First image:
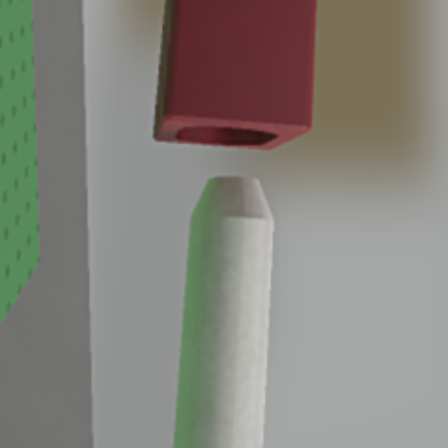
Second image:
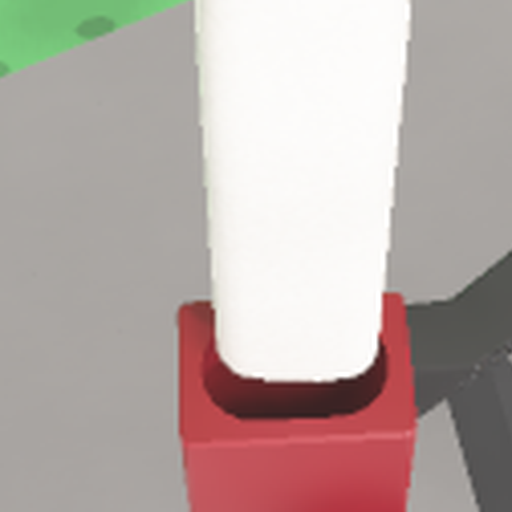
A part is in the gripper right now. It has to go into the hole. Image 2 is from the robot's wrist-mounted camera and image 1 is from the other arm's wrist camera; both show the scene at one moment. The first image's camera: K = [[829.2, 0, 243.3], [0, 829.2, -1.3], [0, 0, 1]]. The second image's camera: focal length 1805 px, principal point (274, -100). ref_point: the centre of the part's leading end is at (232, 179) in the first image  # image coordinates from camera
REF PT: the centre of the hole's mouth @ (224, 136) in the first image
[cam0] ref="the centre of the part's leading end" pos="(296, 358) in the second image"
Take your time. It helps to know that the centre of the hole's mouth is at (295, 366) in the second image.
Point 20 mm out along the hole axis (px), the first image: (210, 338)
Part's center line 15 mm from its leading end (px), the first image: (222, 332)
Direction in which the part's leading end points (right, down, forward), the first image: [0.06, -0.96, 0.28]
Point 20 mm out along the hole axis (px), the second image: (295, 267)
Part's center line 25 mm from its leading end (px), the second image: (298, 227)
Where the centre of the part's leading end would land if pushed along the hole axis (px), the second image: (296, 377)
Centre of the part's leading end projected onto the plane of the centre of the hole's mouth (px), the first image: (235, 137)

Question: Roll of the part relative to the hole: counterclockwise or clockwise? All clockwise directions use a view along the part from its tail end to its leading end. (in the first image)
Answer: Clockwise

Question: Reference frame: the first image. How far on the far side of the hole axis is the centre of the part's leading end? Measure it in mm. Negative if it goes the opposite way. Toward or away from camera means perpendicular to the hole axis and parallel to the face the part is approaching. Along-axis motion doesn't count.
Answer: 0.1

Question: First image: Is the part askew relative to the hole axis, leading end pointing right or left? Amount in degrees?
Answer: 0°
